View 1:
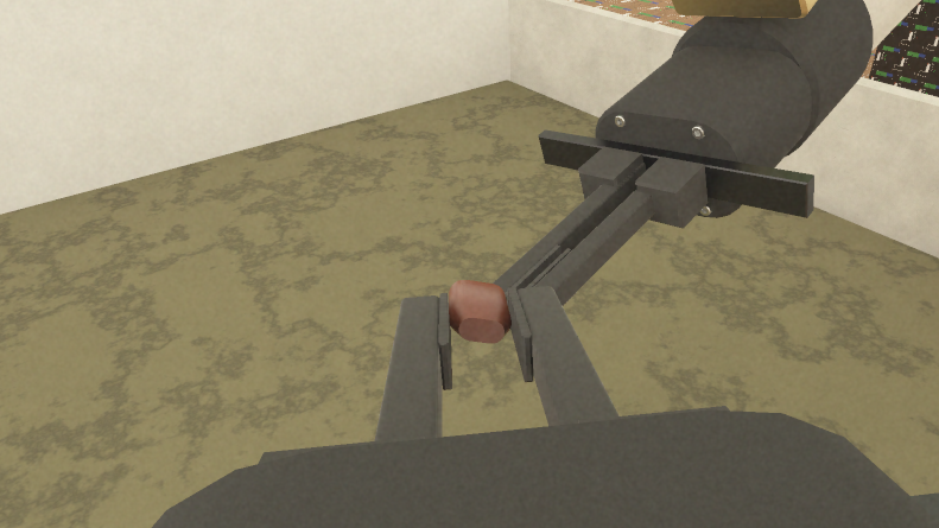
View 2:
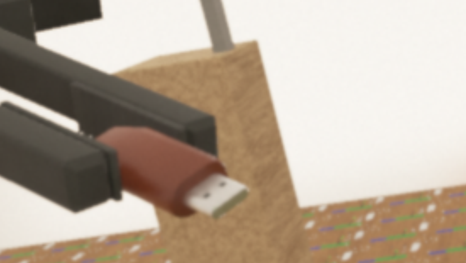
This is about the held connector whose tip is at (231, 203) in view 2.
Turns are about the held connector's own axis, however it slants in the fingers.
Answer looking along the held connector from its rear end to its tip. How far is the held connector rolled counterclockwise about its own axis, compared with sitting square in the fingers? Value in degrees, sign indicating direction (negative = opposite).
-14

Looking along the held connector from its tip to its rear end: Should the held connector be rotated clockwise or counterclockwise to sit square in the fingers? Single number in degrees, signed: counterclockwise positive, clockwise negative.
-14

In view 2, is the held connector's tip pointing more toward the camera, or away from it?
toward
